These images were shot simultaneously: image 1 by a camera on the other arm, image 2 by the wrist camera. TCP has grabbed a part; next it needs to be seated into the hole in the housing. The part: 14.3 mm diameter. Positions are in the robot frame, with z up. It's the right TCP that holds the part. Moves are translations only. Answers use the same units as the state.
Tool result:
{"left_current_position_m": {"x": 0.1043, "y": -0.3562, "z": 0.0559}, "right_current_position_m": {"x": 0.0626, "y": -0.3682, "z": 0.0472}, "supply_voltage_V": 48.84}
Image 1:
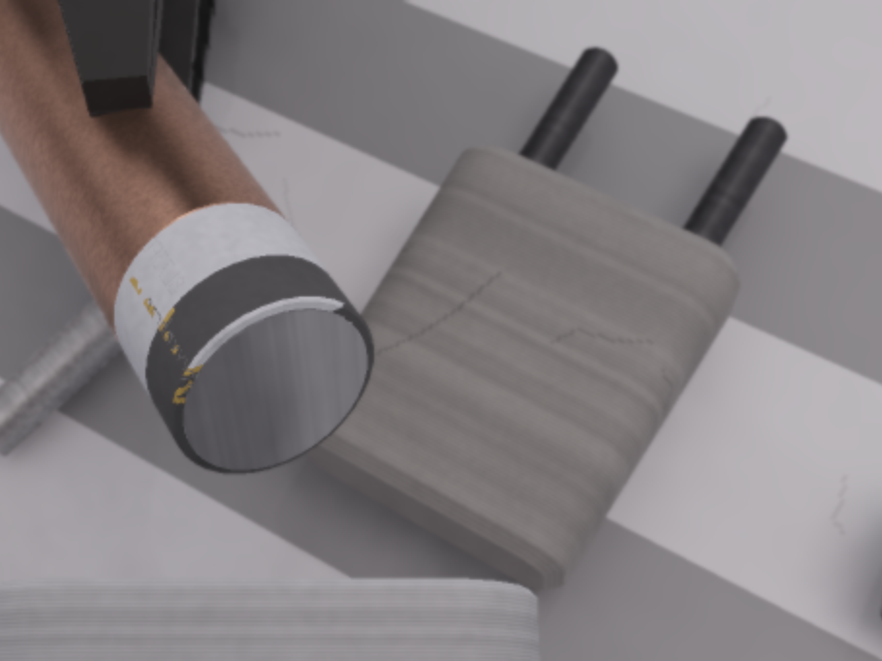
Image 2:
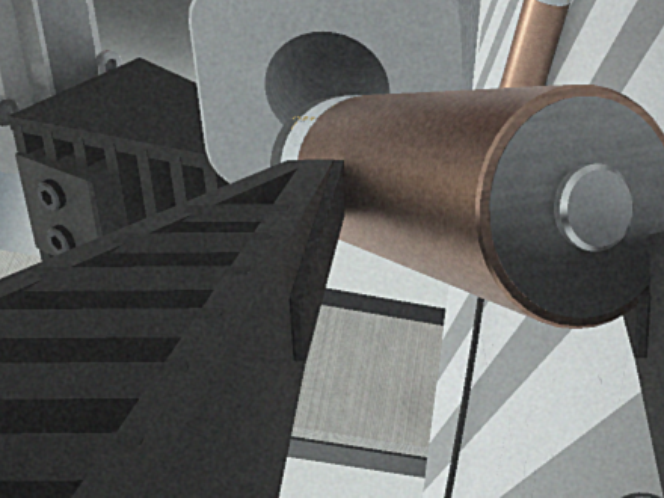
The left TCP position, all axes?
{"x": 0.1043, "y": -0.3562, "z": 0.0559}
